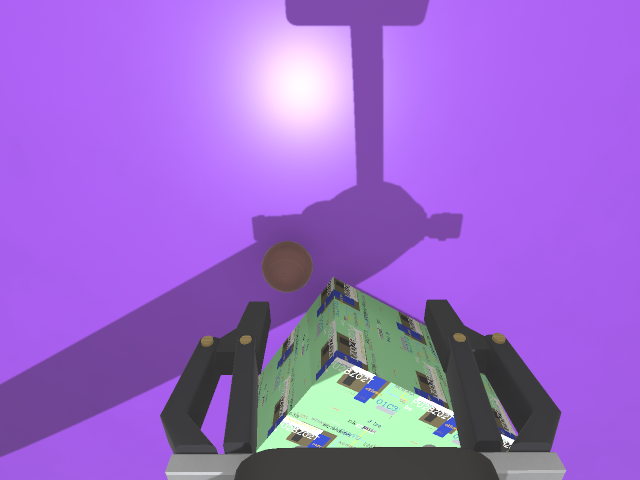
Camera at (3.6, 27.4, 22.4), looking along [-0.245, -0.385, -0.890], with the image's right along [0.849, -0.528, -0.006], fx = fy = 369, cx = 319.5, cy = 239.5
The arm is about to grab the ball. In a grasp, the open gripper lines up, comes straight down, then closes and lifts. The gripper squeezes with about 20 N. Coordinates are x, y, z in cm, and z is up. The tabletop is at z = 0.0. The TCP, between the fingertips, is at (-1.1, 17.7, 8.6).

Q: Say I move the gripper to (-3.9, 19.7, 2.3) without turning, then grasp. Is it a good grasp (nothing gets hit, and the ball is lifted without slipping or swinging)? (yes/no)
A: no
